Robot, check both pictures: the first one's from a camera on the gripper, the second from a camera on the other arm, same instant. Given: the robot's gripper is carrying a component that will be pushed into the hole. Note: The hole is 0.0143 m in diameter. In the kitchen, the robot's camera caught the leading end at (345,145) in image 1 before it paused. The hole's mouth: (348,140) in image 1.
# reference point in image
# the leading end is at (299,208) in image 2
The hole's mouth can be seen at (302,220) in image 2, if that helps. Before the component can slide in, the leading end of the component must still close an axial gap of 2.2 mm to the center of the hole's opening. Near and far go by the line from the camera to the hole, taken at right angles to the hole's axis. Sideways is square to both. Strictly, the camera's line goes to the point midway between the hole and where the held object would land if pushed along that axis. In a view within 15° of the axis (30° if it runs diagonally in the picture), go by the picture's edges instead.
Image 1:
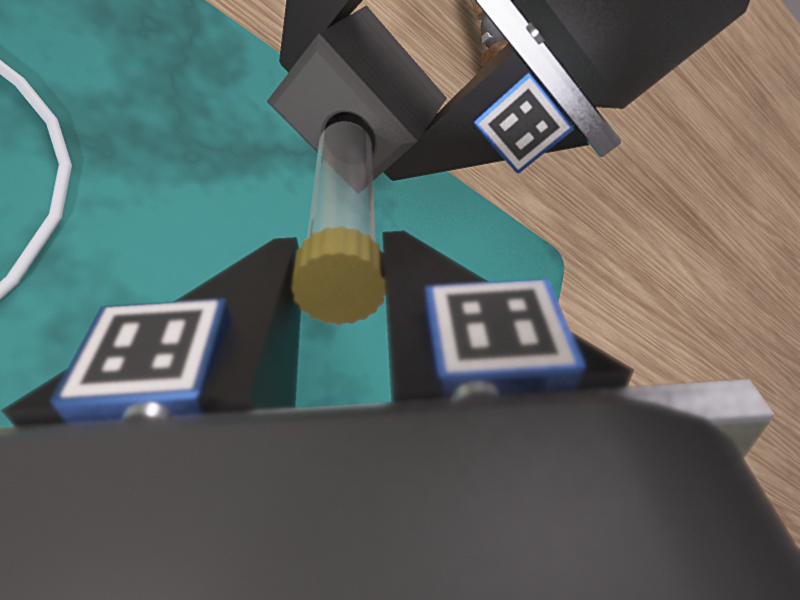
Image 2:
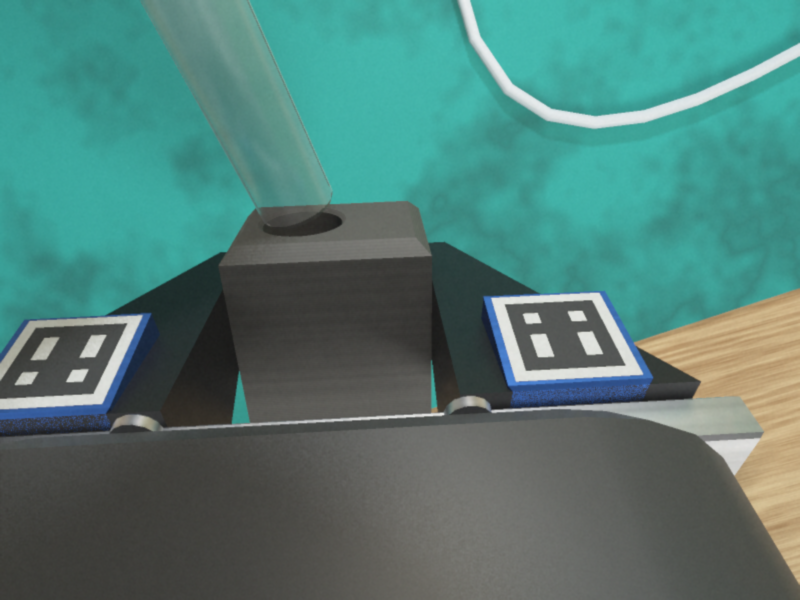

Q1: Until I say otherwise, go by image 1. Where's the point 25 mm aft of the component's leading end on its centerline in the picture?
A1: (343,195)
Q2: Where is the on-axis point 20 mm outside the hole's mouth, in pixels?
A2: (317,173)
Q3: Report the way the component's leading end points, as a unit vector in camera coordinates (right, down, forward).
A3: [-0.05, -0.66, 0.75]
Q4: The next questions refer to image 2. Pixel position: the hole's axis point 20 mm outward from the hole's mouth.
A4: (288,103)
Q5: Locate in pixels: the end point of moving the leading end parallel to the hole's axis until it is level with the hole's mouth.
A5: (300,220)
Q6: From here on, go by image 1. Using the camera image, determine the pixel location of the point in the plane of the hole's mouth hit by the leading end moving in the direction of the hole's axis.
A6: (348,141)
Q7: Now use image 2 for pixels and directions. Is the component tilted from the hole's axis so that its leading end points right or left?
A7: right
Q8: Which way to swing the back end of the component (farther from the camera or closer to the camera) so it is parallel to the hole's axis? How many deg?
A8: 10.2 degrees farther
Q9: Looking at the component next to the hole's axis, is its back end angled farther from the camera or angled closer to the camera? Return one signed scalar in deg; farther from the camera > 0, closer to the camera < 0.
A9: -10.2
